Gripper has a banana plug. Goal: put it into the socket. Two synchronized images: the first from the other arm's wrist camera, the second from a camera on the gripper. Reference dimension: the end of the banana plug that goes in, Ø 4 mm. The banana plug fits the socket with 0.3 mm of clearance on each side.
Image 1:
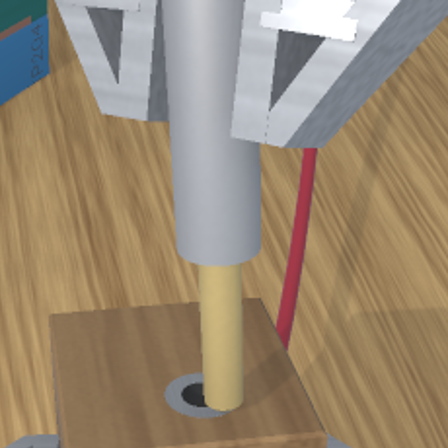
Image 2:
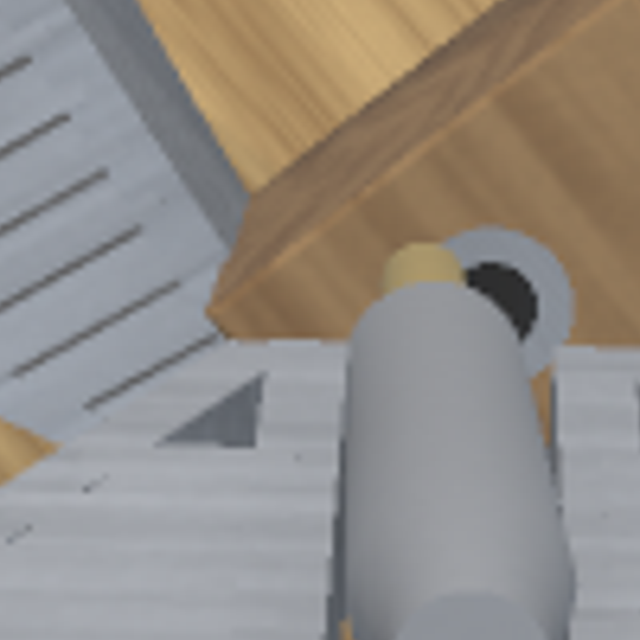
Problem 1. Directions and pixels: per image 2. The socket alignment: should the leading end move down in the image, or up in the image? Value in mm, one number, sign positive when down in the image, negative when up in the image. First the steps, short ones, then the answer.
Leading end at (423, 279), socket at (490, 308)
Gap along the axis ≈ 1.1 mm
Pushed straight in, it lands at (423, 273)
Its miss has a component of 34.5 px up in the image
Scale that way ≈ 19.84 px/mm
Offset = 34.5 / 19.84 = 1.7 mm
Answer: 1.7

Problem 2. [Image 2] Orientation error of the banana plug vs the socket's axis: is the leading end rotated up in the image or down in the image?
Down

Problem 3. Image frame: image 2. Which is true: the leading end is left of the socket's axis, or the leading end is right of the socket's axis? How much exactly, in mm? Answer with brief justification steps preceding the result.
Leading end at (423, 279), socket at (490, 308)
Gap along the axis ≈ 1.1 mm
Pushed straight in, it lands at (423, 273)
Its miss has a component of 66.8 px left
Scale that way ≈ 20.54 px/mm
Offset = 66.8 / 20.54 = 3.3 mm
Answer: Left, 3.3 mm
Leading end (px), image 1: (223, 403)
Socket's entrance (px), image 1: (203, 394)
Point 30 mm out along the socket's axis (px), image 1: (212, 122)
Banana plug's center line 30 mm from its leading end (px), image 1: (214, 123)
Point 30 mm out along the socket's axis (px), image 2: (486, 506)
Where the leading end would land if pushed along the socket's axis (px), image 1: (223, 412)
